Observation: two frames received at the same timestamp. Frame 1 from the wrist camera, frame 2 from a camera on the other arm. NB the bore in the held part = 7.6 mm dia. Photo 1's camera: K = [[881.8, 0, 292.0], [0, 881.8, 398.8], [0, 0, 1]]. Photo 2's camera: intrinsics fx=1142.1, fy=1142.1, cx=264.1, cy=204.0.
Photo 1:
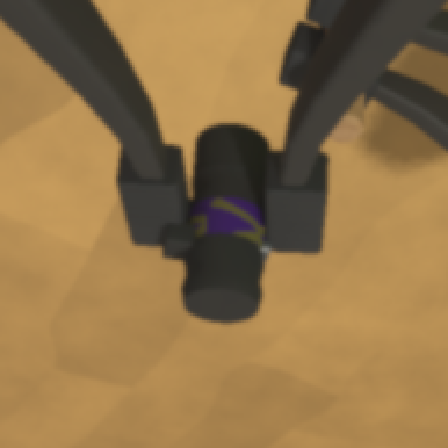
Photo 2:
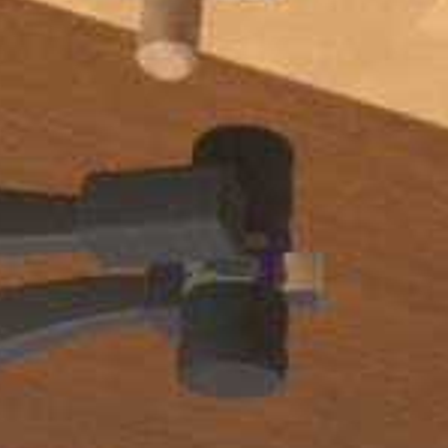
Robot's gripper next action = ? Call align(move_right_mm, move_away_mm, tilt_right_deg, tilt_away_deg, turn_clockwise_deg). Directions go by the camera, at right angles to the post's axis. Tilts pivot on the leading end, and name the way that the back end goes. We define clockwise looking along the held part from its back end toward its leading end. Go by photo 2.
align(-10.4, -17.0, 0, 0, 0)
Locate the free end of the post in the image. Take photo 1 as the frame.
(342, 132)
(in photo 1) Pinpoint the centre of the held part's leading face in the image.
(233, 145)
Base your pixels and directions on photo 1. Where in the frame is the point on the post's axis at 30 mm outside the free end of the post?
(339, 284)
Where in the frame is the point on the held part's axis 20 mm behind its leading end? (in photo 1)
(225, 242)
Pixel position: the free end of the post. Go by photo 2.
(166, 65)
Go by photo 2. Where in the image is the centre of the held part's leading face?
(243, 150)
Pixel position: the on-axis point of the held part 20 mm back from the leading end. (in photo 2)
(236, 287)
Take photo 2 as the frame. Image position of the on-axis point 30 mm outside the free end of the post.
(145, 294)
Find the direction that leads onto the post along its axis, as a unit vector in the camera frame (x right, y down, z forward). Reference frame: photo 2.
[0.04, -0.88, 0.48]
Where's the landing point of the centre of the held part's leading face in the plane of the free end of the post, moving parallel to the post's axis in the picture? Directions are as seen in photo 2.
(243, 146)
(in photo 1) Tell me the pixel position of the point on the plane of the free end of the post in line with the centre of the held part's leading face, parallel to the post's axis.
(233, 143)
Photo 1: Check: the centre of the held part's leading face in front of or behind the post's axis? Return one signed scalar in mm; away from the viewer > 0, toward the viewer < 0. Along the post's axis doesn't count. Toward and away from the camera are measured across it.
+4.5
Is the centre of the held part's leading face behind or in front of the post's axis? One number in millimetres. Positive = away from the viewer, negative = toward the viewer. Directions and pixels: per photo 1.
+4.5
